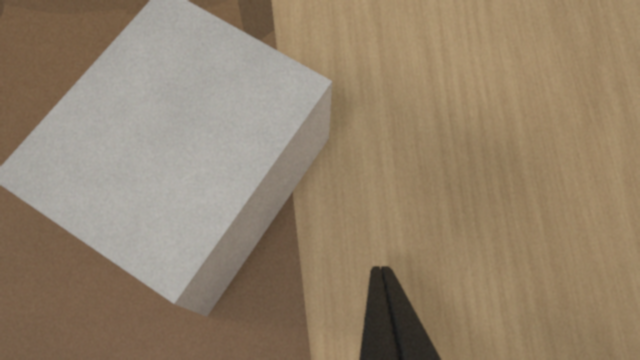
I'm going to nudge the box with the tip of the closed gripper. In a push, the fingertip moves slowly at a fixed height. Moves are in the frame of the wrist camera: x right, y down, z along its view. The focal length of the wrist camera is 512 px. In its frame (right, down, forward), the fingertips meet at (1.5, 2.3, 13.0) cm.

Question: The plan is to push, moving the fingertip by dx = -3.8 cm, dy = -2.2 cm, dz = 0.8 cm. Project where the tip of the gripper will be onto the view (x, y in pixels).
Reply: (235, 182)

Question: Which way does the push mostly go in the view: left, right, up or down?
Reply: left

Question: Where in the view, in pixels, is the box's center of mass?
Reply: (185, 155)

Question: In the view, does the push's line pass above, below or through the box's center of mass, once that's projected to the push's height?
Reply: Through it

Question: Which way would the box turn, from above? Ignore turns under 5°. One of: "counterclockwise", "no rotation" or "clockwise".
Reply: no rotation

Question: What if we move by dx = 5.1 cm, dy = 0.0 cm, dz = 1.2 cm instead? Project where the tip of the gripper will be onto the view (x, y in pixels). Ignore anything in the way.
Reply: (557, 263)

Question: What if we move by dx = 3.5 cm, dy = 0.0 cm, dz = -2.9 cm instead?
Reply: (575, 296)
